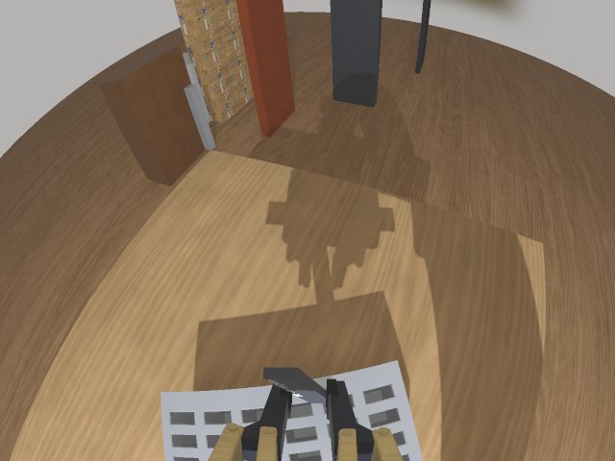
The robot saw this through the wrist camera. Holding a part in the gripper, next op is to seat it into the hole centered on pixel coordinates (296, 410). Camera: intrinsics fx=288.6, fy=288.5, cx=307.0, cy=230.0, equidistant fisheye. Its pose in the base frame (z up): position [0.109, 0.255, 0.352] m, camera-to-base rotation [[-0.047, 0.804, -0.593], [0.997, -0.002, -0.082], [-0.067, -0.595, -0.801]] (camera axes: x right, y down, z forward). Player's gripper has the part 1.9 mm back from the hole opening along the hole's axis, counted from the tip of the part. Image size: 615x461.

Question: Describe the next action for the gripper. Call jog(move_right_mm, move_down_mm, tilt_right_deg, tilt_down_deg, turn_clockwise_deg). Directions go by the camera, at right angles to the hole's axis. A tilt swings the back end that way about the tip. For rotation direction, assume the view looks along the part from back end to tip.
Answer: jog(-16.7, 7.1, 12, 6, -11)
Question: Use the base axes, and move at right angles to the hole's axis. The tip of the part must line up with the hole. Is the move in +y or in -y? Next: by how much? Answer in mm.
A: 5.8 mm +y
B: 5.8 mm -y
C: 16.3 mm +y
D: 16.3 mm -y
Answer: D
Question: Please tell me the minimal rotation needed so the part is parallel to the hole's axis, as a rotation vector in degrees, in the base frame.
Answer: [-12, 5, 0]
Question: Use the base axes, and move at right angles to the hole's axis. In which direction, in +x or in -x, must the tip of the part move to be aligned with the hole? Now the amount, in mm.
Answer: +x, 7.9 mm
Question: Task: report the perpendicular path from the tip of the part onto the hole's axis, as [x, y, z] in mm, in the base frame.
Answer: [7.9, -16.3, 0.0]
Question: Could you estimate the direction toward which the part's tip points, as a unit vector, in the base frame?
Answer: [0.09, 0.21, -0.97]
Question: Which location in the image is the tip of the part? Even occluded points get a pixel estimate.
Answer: [322, 399]
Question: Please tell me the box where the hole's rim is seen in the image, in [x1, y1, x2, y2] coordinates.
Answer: [281, 401, 312, 418]
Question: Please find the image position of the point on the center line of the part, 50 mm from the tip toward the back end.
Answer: [299, 385]
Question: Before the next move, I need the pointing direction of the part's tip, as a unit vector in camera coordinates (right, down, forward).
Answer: [0.27, 0.65, 0.71]
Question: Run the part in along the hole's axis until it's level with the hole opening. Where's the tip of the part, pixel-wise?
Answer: [322, 400]
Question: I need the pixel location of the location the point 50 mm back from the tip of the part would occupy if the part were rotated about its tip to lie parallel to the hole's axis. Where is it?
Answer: [320, 395]
